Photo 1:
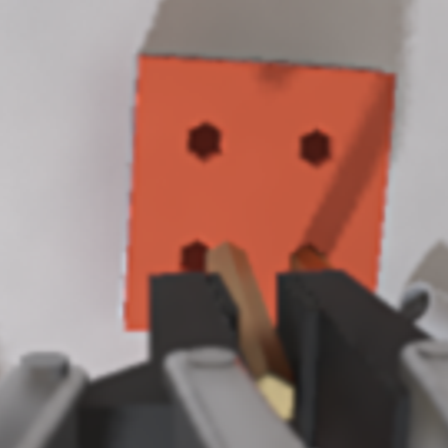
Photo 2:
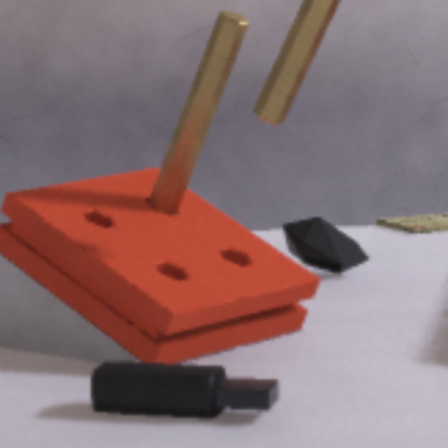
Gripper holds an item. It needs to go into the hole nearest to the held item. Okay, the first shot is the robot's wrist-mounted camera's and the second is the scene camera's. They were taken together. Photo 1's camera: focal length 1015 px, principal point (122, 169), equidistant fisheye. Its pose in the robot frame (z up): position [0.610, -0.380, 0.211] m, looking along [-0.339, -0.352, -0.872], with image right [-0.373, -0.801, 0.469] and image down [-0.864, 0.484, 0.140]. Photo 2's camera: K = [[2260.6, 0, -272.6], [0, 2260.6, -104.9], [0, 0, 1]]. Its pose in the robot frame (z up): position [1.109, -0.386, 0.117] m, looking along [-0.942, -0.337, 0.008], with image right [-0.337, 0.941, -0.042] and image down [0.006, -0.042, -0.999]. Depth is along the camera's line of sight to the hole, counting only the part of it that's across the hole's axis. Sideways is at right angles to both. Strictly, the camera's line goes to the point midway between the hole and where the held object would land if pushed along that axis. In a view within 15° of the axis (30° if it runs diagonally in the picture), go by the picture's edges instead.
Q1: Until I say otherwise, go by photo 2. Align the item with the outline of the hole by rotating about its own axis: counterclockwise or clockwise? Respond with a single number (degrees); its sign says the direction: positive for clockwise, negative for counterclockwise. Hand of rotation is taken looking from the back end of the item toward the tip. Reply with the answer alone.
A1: 4

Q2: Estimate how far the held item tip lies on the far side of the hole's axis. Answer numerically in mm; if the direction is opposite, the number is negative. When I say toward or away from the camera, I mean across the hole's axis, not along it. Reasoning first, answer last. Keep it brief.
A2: Photo 2: tip at (267, 117), hole at (235, 256)
Photo 1: tip at (226, 260), hole at (197, 259)
Let g be the gap along the axis, d the offset away from photo 2's camera, and s the offset to the right in photo 2
s ≈ -5.2 mm
In photo 2 it looks 35.4 mm out along the axis: 0.92 g + 0.4 d = 35.4
In photo 1 it looks 2.4 mm out along the axis: 0.24 g + 0.97 d + 0.05 s = 2.4
Solving: g = 41.8 mm, d = -7.6 mm
Answer: -7.6

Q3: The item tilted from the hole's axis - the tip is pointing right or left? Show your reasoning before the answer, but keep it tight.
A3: Tip at (267, 117)
30 mm back along its center line: (315, 14)
If it were straight, that would be at (308, 12)
The difference has a component of 7.2 px right
At about 4.15 px/mm, that's 7.2 / 4.15 = 1.7 mm
Its back end leans asin(1.7 / 30) = 3° that way, so its tip points left
Answer: Left
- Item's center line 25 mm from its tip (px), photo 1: (237, 300)
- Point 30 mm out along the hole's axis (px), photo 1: (211, 291)
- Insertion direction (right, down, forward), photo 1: [-0.02, -0.13, 0.99]
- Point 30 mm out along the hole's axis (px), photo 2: (274, 156)
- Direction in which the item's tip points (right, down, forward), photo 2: [-0.32, 0.89, 0.33]
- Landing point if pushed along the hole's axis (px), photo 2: (212, 259)
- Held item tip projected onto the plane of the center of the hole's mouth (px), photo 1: (203, 220)
